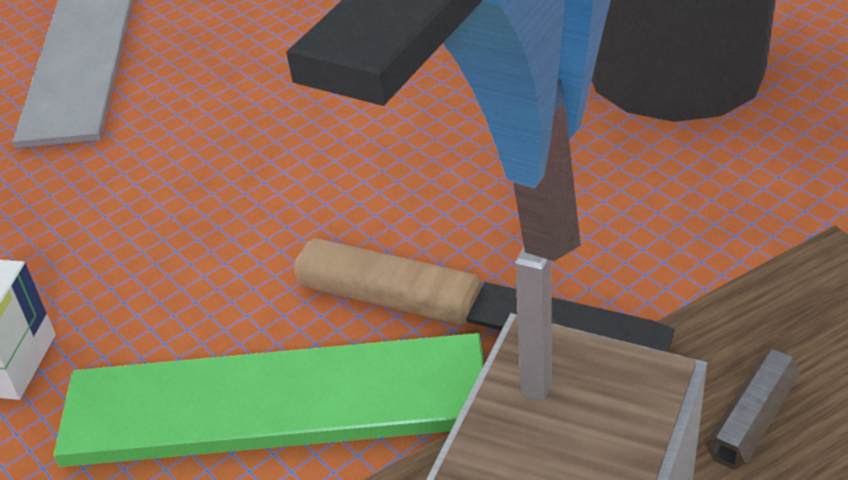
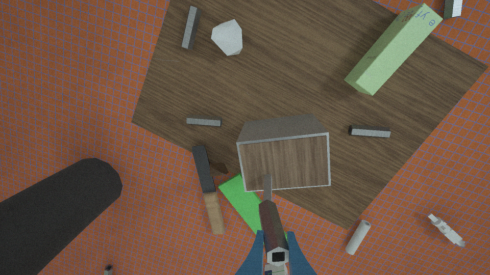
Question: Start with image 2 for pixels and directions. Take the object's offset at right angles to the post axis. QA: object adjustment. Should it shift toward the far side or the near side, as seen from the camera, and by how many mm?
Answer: Far side, 4.2 mm

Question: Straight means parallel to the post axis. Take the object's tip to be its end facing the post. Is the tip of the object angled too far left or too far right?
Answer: Too far left

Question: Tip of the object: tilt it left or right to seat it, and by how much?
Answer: Right by 9°

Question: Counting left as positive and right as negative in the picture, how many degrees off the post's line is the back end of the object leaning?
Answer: -9°

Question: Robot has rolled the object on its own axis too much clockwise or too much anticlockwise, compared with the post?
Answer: clockwise
